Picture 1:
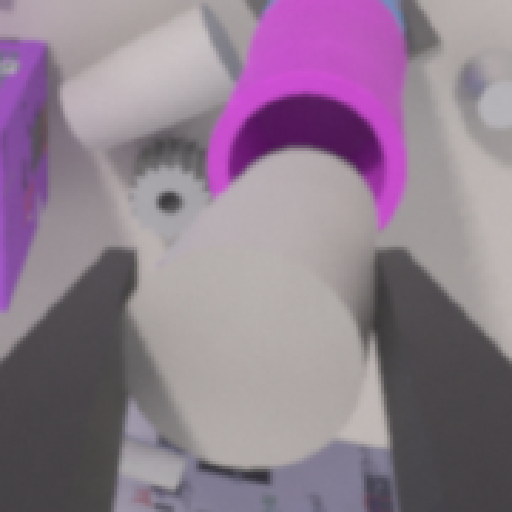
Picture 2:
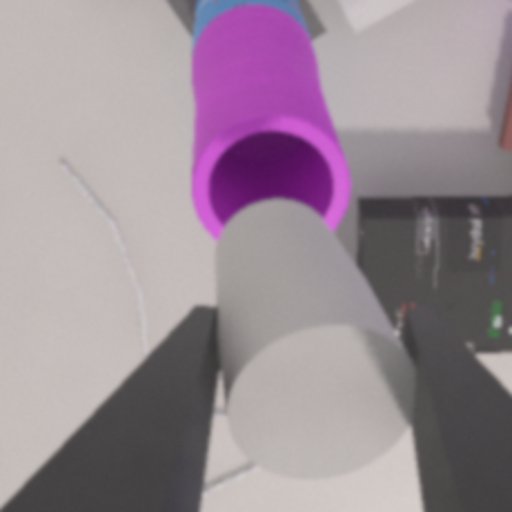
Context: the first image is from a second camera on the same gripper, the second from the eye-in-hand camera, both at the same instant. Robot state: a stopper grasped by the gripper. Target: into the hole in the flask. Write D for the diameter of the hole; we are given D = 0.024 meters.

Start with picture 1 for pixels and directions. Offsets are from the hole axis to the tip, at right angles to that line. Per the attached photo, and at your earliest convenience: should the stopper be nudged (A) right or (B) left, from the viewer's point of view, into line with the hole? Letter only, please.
B
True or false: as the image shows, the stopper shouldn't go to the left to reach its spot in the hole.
False
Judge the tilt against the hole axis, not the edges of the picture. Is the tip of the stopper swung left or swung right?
It's swung right.
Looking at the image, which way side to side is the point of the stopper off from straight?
Right
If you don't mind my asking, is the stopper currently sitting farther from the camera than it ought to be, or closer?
closer
